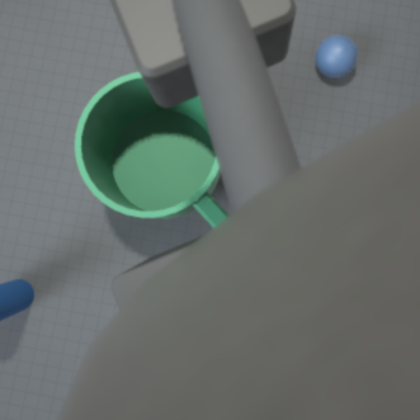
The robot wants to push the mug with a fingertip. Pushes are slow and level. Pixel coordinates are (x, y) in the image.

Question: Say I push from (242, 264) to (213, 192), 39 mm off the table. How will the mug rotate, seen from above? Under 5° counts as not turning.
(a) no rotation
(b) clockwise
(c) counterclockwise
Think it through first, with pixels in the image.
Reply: In the image, it goes mostly up.
The center of mass is at (165, 161).
The push's line passes right of the center of mass.
Pushing up, right of the center of mass, turns it counterclockwise.
Answer: c
